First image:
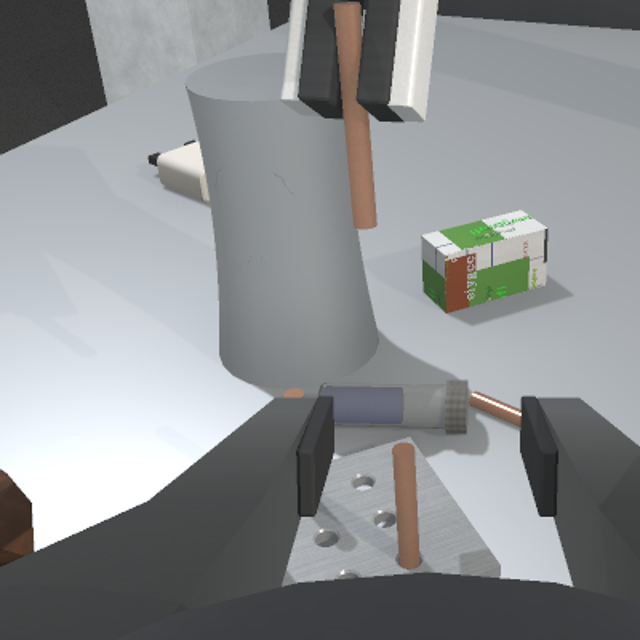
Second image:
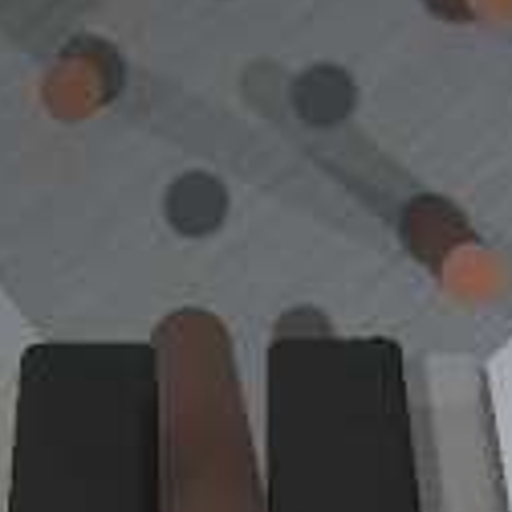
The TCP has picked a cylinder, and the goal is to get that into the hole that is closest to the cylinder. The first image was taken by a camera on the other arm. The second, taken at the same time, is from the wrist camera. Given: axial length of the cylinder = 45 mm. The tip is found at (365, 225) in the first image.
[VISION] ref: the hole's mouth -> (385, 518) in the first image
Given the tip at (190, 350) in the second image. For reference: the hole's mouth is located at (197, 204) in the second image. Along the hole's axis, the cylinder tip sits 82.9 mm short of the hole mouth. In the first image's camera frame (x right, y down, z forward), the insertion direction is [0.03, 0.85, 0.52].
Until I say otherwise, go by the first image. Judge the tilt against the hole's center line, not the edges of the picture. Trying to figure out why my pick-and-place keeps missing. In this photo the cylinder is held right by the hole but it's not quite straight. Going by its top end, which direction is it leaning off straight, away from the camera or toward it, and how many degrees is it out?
Away from the camera, 5°
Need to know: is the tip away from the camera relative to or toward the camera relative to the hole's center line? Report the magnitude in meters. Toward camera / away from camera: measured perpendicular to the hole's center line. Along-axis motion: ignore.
0.0005 m away
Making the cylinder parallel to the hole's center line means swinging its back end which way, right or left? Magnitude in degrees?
1 deg right
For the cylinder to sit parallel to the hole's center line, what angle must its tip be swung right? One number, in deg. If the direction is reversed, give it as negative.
-1
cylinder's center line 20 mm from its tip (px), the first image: (357, 132)
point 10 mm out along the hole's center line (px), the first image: (383, 488)
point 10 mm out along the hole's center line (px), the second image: (196, 215)
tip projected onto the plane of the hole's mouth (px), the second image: (197, 210)
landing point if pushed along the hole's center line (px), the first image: (385, 516)
